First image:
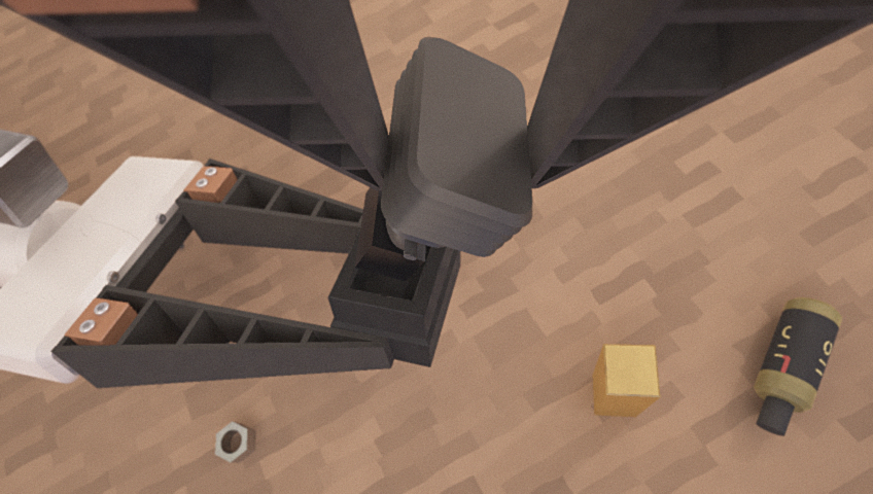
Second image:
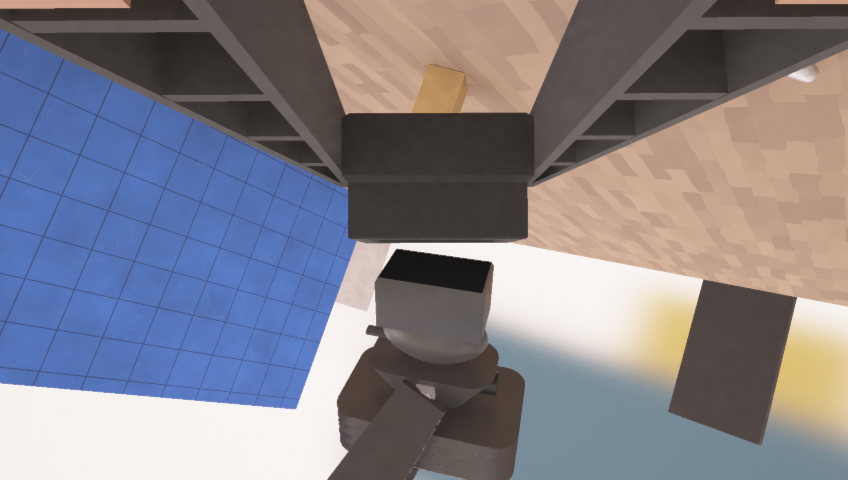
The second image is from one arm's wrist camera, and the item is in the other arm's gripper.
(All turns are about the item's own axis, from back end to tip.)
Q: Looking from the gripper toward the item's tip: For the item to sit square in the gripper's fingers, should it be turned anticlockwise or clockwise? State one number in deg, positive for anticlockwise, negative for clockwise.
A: 2
